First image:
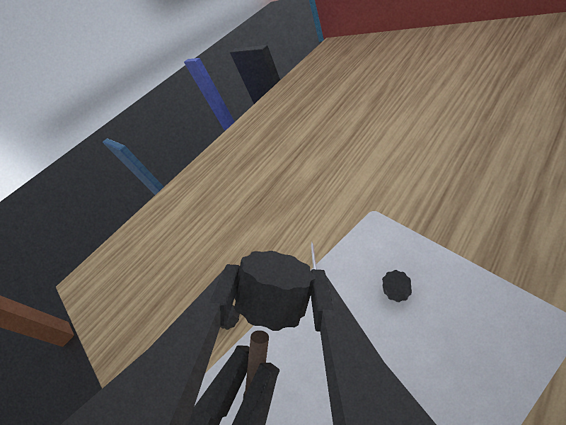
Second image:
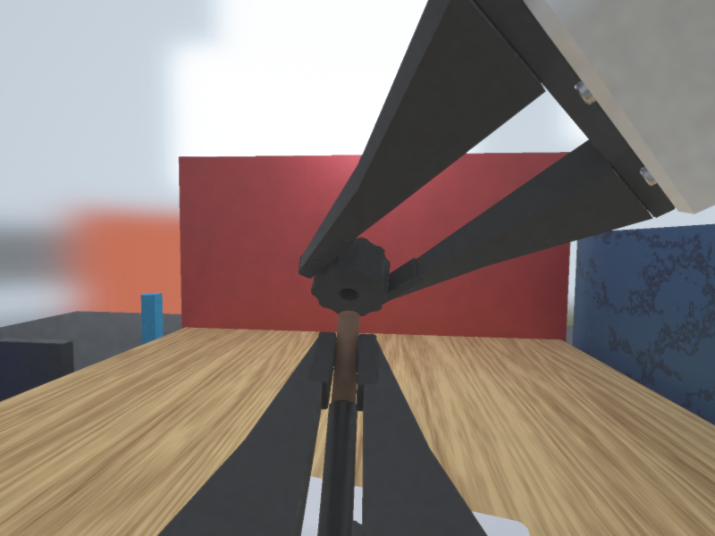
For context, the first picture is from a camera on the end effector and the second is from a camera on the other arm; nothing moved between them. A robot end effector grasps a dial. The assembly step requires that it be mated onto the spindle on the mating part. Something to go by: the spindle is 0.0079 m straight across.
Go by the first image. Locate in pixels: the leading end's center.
[269, 304]
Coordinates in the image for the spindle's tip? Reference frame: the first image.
[259, 336]
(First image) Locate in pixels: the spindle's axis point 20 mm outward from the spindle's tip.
[264, 296]
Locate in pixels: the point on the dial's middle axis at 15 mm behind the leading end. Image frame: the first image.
[276, 274]
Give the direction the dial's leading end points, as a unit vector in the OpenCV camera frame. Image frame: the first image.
[-0.22, 0.94, 0.26]
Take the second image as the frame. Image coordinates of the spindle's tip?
[349, 316]
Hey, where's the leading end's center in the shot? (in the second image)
[348, 294]
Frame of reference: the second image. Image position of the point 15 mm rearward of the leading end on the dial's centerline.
[353, 267]
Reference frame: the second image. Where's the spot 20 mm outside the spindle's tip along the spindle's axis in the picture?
[351, 273]
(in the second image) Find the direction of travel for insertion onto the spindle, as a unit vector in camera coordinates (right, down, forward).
[-0.04, 0.79, -0.62]
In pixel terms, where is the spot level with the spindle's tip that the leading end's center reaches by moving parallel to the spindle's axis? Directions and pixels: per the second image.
[346, 322]
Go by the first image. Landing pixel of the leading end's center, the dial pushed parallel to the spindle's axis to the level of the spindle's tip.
[266, 329]
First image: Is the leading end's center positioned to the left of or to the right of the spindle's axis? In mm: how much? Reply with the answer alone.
right, 2.5 mm
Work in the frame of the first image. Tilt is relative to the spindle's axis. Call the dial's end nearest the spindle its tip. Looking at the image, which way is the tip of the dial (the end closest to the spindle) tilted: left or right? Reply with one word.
left
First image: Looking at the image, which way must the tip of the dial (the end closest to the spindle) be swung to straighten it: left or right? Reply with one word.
right
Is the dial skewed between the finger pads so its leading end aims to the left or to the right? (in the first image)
left
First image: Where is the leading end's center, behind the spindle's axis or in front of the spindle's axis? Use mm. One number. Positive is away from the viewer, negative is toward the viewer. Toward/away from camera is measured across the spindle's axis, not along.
4.7
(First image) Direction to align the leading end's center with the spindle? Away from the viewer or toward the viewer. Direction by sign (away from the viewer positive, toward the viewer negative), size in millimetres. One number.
-4.7
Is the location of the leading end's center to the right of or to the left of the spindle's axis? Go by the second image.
left
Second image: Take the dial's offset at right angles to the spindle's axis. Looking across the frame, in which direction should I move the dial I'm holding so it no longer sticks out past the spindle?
To the right.
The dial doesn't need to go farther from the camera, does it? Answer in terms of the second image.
No, it doesn't.
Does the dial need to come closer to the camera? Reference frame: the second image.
Yes.
